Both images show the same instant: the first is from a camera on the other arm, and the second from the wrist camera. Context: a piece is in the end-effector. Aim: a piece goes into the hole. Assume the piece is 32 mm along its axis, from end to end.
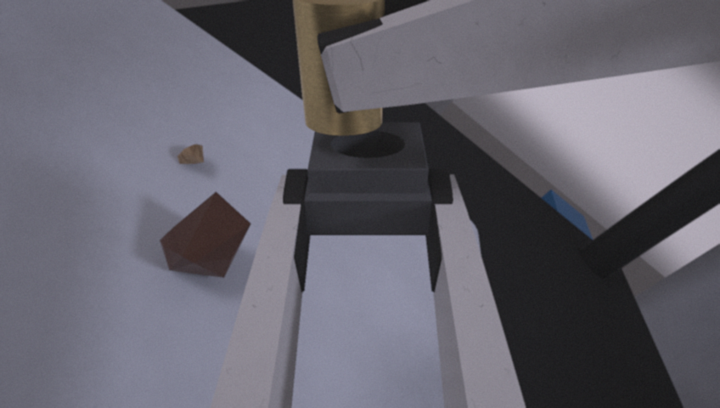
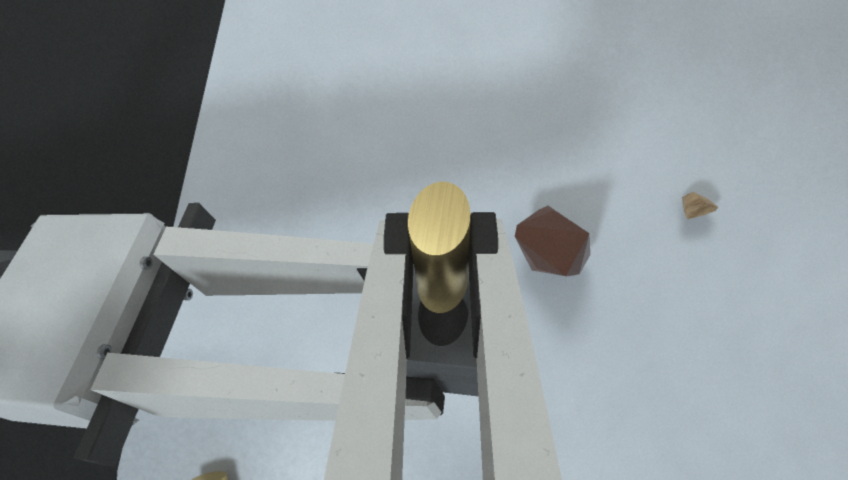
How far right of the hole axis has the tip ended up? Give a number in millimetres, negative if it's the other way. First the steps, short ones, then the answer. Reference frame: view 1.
Tip at [343, 121], hole at [367, 143]
Gap along the axis ≈ 7.4 mm
Pushed straight in, it lands at [344, 145]
Its miss has a component of 23.5 px left
Scale that way ≈ 3.51 px/mm
Offset = 23.5 / 3.51 = 6.7 mm
=> -6.7

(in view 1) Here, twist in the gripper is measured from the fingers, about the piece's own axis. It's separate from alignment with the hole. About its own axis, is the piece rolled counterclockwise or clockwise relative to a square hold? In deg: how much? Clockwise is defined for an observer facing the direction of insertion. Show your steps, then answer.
Across its tip, its midline runs from [305, 121] to [381, 122]
Square in the fingers, that would run from [305, 124] to [381, 119]
So it's rolled about 8° clockwise
=> 8° clockwise

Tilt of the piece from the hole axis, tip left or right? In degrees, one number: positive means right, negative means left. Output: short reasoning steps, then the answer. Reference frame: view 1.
Tip at [343, 121]
30 mm back along its center line: [339, 5]
If it were straight, that would be at [339, 5]
The difference has a component of 0.0 px left
At about 4.34 px/mm, that's 0.0 / 4.34 = 0.0 mm
Its rear end leans asin(0.0 / 30) = 0° that way
=> 0

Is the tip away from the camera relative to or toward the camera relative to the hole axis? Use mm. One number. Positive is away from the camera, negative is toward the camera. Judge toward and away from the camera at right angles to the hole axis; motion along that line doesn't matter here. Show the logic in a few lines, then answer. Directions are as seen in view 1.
View 1: tip at [343, 121], hole at [367, 143]
View 2: tip at [442, 279], hole at [443, 311]
Let g be the gap along the axis, d the offset away from view 1's camera, and s the offset to the right in view 1
s ≈ -6.7 mm
In view 1 it looks 5.9 mm out along the axis: 0.85 g + 0.52 d + 0.02 s = 5.9
In view 2 it looks 0.3 mm across the axis (right is positive): 0.99 d - 0.14 s = 0.3
Solving: g = 7.5 mm, d = -0.6 mm
=> -0.6
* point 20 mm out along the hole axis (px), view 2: [441, 280]
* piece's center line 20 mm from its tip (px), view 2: [440, 243]
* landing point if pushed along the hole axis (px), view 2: [443, 290]
